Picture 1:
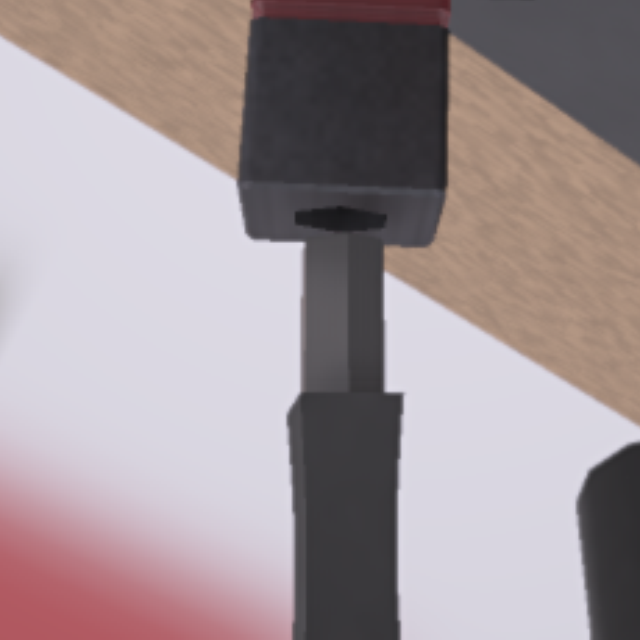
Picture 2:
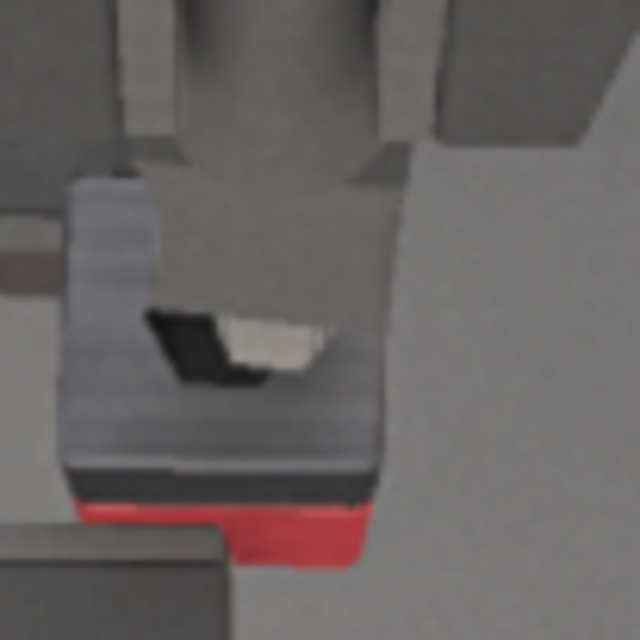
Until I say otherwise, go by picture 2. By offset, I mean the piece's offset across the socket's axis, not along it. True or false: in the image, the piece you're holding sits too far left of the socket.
False

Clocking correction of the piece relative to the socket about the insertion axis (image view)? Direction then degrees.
CCW 6 deg

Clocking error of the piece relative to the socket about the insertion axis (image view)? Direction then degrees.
CW 6 deg

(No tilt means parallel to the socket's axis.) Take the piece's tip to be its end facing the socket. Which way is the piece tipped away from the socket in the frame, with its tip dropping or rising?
dropping
